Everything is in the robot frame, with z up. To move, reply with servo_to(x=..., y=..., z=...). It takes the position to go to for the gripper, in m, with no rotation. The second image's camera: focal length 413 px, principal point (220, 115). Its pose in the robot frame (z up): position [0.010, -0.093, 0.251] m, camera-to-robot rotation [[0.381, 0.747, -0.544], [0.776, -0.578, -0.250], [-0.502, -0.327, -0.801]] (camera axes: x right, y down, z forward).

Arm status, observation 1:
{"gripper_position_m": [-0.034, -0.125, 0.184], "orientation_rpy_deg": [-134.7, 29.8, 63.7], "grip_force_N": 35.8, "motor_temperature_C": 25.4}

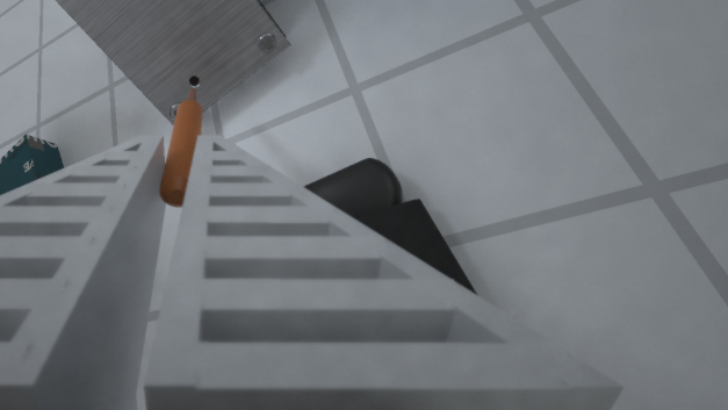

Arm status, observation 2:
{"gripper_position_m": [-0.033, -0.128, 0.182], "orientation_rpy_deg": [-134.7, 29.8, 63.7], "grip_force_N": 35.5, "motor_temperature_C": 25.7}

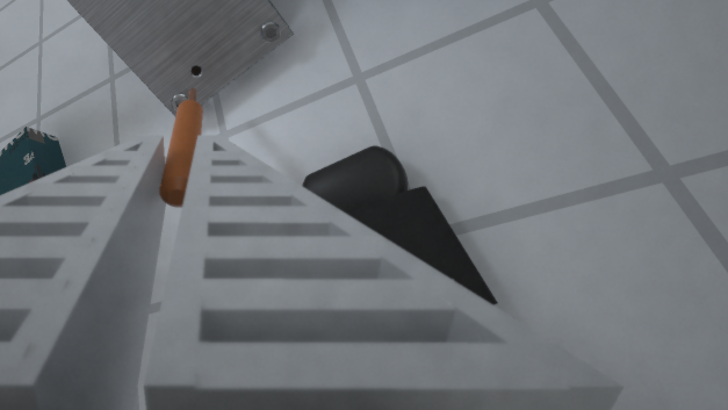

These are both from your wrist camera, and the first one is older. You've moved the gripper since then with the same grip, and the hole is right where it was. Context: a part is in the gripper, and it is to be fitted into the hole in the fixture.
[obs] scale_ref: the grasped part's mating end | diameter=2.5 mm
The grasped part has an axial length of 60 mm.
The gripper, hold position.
servo_to(x=-0.033, y=-0.128, z=0.182)
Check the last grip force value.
35.5 N
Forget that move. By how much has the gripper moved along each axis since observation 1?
[0.001, -0.003, -0.002]
